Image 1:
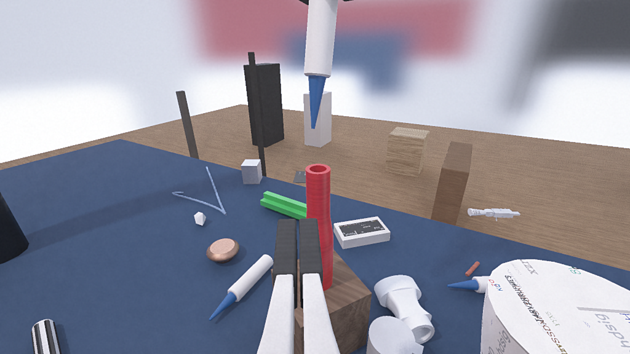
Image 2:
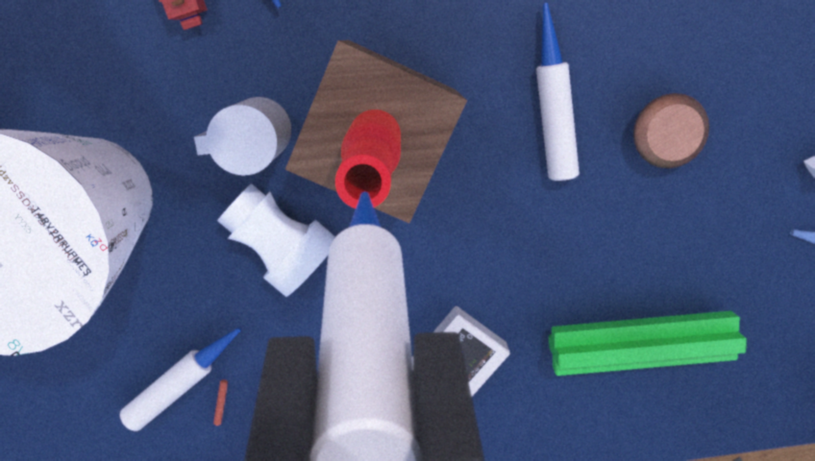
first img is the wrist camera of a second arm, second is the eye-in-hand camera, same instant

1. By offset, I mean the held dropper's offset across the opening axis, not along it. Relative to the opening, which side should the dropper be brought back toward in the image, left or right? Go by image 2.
Left
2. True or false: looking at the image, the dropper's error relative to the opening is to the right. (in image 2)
True
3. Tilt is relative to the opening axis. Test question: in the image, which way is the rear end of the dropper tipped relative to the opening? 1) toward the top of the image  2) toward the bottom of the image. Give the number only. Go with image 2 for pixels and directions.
2
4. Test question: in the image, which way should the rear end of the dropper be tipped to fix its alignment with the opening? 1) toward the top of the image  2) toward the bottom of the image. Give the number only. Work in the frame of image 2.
1
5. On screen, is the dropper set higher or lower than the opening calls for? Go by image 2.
higher
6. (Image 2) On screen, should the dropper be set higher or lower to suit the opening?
lower
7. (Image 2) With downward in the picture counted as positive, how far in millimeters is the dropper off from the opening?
-2 mm
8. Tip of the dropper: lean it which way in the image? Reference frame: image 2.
Right
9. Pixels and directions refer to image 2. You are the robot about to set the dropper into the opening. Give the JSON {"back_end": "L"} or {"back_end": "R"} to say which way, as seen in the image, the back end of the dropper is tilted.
{"back_end": "R"}
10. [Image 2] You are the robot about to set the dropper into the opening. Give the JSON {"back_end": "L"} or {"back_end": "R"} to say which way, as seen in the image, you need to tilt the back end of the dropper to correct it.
{"back_end": "L"}
